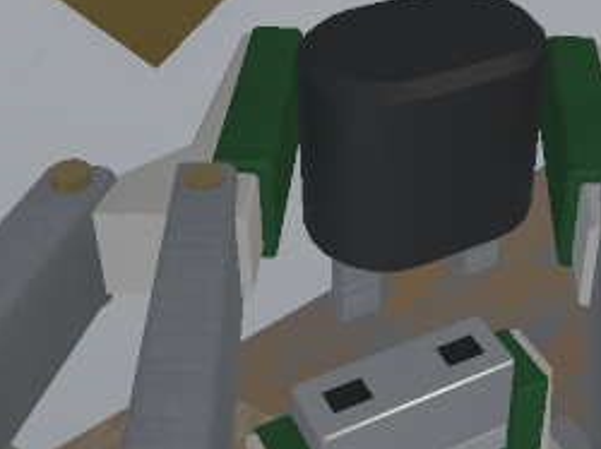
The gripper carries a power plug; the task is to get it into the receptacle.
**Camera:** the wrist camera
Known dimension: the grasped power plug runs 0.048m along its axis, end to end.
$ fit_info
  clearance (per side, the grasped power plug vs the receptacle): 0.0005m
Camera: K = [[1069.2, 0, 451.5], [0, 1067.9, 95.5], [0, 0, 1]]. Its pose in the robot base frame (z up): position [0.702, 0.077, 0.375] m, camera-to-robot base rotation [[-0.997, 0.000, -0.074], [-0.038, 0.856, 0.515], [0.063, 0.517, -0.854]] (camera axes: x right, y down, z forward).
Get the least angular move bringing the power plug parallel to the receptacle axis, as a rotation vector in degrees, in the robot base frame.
[0, 0, 0]
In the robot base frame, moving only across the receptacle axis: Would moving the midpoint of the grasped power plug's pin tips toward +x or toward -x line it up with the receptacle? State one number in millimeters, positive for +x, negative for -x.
1.5
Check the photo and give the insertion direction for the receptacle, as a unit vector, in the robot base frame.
[0.00, 1.00, -0.03]
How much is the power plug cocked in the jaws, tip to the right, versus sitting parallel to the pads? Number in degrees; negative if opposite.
0.0
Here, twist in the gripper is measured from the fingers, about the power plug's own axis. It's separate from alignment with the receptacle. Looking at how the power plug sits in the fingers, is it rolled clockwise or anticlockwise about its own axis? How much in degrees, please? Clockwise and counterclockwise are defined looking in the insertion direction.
Anticlockwise, 30.1 degrees
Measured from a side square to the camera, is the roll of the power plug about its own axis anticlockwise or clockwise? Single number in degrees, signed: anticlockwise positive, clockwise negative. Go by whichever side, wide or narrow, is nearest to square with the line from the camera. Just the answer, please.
30.1
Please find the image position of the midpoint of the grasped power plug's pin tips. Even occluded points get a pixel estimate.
[416, 286]
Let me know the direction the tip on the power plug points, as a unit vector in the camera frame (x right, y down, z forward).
[-0.04, 0.84, 0.54]
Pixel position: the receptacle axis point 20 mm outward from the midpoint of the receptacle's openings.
[407, 286]
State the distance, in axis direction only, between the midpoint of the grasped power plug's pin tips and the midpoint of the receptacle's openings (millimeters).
19.6 mm
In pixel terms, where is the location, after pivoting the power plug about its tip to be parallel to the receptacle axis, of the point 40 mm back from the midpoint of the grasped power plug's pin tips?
[423, 79]
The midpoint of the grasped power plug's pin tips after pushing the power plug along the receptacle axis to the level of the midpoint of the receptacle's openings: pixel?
[414, 371]
